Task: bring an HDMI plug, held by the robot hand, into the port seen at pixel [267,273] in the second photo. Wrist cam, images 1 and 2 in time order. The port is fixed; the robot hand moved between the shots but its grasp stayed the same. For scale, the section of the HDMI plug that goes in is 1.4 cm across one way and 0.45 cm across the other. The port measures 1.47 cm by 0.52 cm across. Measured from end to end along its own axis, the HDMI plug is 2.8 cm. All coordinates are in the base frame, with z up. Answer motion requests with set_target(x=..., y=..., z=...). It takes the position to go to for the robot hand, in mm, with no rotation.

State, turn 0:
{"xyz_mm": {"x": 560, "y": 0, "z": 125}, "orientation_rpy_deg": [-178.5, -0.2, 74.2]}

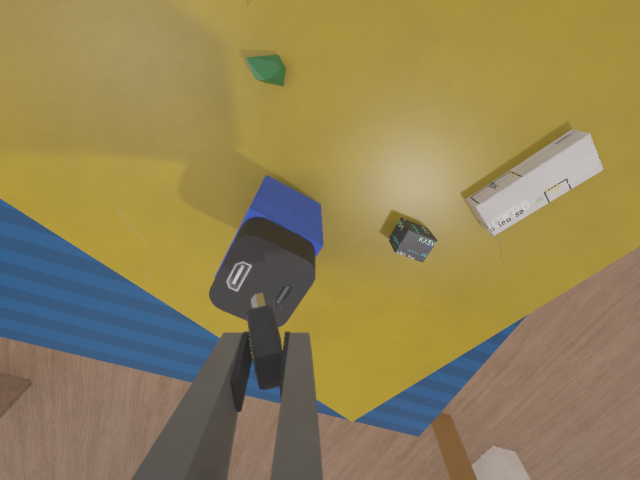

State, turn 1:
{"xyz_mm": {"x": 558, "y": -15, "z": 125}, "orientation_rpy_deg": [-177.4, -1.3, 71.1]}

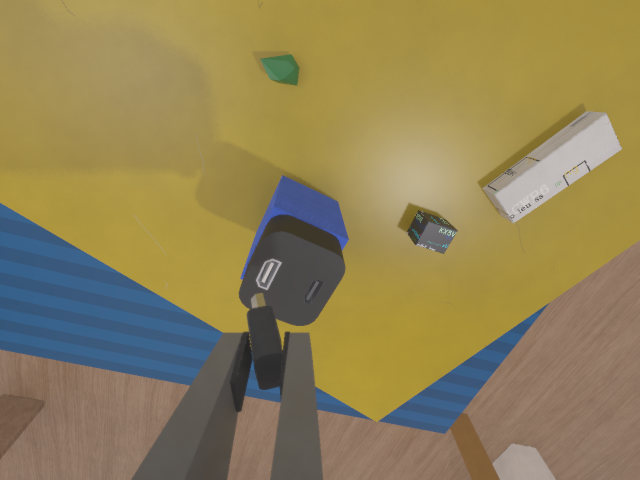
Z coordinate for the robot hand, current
125

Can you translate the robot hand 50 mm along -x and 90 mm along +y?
set_target(x=508, y=75, z=125)

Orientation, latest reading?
[-177.4, -1.3, 71.1]

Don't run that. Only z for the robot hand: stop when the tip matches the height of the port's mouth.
set_target(x=558, y=-15, z=99)

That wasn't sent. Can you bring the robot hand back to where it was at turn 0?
set_target(x=560, y=0, z=125)
